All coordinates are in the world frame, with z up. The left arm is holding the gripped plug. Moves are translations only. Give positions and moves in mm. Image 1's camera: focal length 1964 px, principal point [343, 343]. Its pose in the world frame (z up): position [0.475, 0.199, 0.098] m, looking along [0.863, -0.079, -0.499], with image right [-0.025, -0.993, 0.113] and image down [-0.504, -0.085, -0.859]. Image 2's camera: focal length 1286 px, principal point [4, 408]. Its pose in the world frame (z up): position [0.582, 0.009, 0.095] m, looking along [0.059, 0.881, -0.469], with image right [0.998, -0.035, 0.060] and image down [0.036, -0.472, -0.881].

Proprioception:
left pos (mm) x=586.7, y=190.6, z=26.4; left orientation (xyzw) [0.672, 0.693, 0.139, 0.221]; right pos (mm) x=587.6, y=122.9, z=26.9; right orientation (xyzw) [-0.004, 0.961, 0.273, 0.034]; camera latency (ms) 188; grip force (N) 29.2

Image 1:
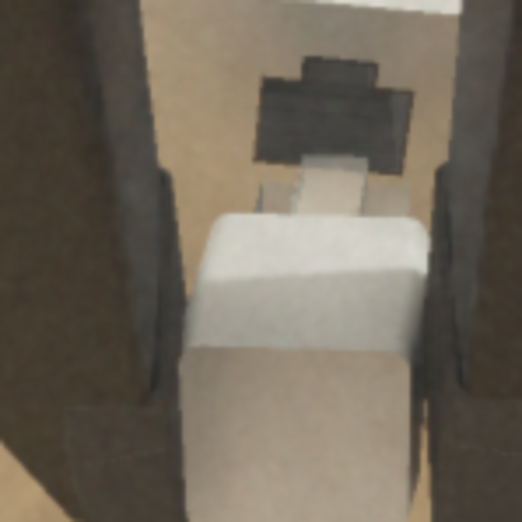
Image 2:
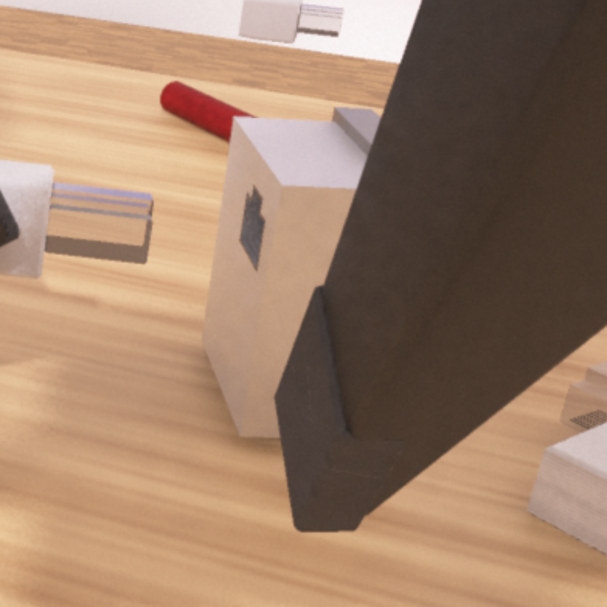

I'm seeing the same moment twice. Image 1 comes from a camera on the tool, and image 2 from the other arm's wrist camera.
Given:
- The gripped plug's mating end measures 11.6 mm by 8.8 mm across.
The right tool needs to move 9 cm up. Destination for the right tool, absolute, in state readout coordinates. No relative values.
x=587.6, y=122.9, z=116.9

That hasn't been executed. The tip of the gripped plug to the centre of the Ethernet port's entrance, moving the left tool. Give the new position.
x=602.2, y=190.7, z=27.5
